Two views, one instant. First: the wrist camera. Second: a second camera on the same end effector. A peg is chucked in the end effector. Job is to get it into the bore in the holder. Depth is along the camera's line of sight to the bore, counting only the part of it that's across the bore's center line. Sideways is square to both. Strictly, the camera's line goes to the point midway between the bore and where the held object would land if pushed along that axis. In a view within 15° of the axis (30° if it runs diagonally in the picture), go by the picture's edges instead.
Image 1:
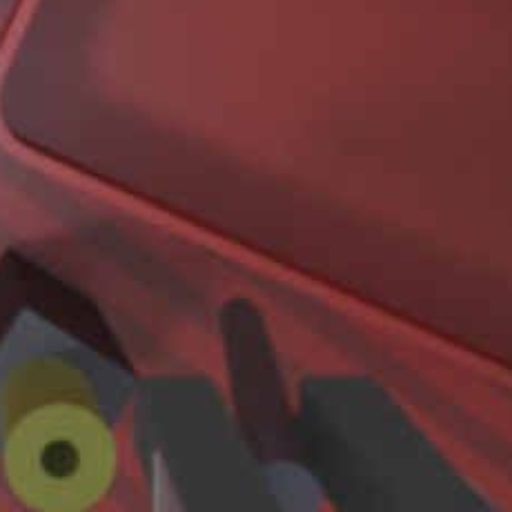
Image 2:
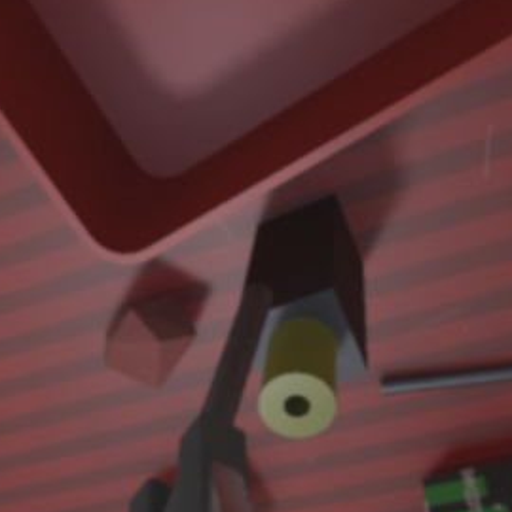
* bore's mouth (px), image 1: (60, 459)
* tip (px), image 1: (240, 317)
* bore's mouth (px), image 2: (296, 406)
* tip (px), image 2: (258, 295)
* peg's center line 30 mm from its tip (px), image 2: (221, 405)
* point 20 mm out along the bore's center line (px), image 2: (292, 460)
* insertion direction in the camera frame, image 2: [0.18, -0.57, 0.80]
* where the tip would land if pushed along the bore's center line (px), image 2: (264, 265)
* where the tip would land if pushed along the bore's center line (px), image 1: (215, 295)

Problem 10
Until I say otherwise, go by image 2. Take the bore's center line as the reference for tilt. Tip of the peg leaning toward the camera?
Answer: Yes

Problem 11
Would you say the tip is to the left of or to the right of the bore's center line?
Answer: left

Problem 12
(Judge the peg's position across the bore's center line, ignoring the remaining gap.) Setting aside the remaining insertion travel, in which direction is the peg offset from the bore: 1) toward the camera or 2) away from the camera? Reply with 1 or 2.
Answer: 1

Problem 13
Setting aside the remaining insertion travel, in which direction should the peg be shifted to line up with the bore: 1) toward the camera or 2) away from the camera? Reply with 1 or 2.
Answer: 2

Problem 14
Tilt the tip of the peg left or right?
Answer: Left

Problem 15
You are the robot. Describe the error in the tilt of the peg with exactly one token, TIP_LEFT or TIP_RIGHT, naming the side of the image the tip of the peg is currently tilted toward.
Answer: TIP_RIGHT
